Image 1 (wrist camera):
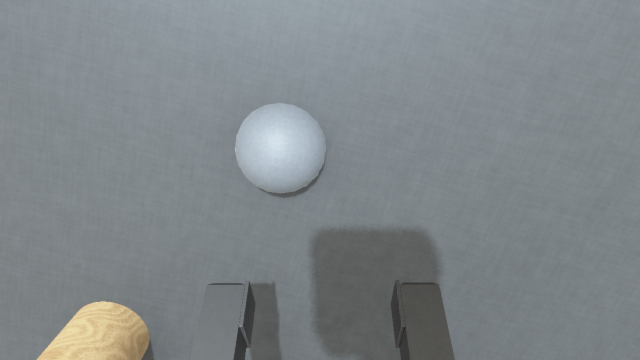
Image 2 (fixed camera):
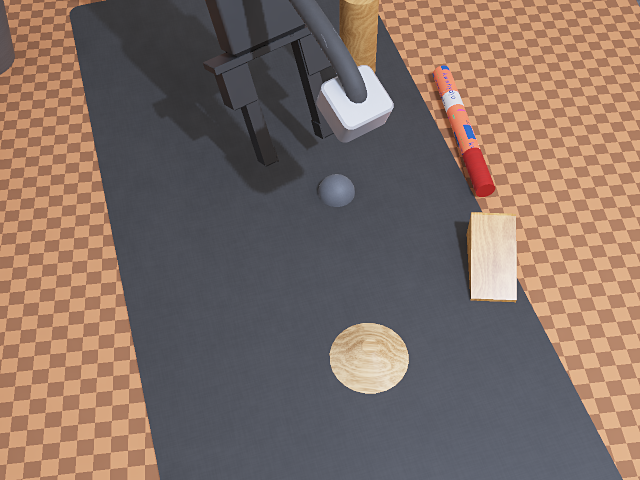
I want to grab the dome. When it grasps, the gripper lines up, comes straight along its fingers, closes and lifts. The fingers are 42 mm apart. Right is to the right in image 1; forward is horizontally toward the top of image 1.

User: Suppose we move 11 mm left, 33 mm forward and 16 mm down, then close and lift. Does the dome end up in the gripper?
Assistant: No.

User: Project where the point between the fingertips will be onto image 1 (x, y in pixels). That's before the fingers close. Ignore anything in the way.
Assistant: [287, 170]

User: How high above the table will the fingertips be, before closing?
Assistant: 13 mm
